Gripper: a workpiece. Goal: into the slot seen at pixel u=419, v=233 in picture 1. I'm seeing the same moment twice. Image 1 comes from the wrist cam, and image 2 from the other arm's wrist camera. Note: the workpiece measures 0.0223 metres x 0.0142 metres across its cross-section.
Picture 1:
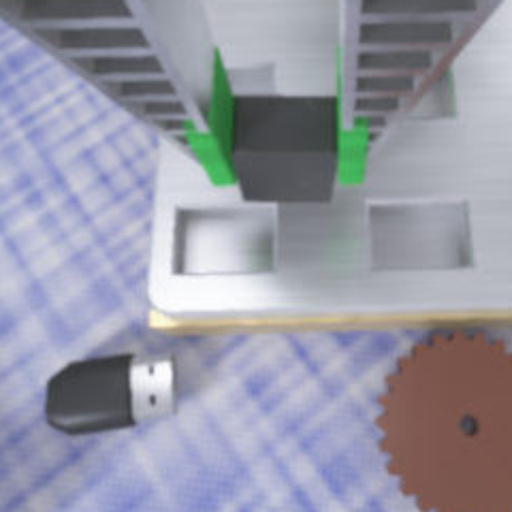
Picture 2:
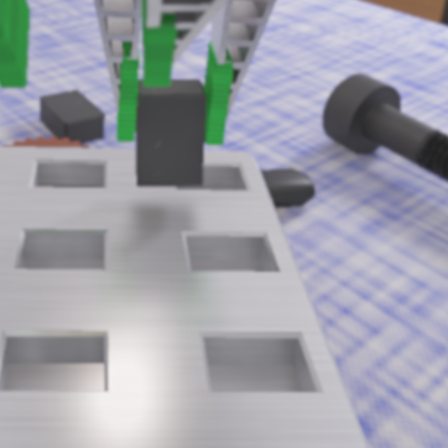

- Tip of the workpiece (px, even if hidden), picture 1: (287, 177)
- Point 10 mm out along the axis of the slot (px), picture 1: (424, 223)
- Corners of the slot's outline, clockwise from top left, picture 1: (369, 203), (463, 201), (470, 265), (372, 267)
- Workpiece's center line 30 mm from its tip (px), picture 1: (285, 132)
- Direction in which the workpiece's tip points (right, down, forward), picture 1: [-0.04, 0.34, 0.94]
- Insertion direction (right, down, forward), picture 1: [0.00, 0.36, 0.93]
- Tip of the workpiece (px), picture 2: (168, 177)
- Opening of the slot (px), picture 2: (69, 173)
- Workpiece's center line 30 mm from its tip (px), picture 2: (169, 98)
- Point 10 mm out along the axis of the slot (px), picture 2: (70, 149)
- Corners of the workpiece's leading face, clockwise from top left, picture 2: (138, 168), (195, 168), (199, 186), (139, 187)
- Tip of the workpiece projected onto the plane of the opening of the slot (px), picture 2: (166, 196)
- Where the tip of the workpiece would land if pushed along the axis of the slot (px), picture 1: (289, 187)
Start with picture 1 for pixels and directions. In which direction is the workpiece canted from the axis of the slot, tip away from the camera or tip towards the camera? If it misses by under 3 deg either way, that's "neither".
neither
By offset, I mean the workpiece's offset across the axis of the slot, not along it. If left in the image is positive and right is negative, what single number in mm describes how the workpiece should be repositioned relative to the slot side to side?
-36.4 mm
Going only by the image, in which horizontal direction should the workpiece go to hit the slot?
Rightward
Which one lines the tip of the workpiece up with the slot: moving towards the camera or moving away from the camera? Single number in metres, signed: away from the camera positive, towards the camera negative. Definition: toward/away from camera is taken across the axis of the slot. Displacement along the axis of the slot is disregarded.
-0.0078
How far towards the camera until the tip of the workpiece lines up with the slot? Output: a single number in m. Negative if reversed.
+0.0078
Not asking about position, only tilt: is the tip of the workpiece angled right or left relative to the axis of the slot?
Left
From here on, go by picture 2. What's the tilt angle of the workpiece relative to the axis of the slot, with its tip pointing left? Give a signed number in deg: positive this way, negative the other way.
-3
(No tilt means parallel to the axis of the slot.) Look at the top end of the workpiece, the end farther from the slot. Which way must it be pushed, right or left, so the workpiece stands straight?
Right
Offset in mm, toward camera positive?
12.7 mm
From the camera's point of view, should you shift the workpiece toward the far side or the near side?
The far side
